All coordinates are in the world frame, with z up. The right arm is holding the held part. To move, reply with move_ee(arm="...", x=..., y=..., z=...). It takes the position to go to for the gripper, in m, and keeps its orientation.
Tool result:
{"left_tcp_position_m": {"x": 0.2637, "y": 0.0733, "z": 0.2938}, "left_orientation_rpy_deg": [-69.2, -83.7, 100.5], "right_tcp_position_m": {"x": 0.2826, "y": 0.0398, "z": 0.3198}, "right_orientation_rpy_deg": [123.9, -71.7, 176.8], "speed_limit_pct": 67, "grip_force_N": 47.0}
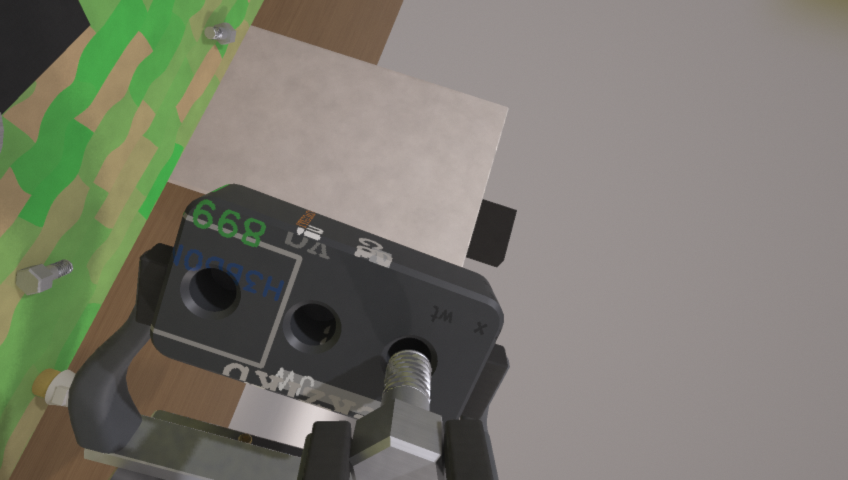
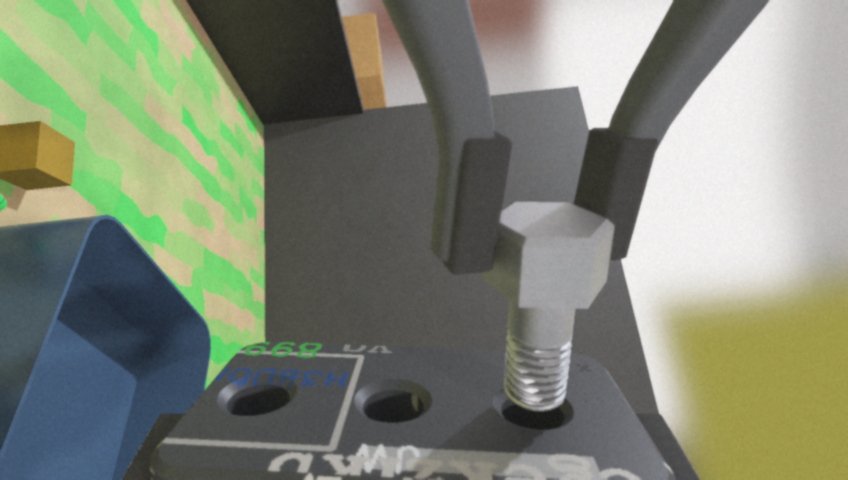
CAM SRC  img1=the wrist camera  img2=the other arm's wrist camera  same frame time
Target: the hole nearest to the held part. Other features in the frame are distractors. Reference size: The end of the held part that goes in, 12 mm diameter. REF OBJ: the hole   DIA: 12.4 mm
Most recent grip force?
47.0 N
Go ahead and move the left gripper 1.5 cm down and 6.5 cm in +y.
move_ee(arm="left", x=0.2637, y=0.1383, z=0.2788)
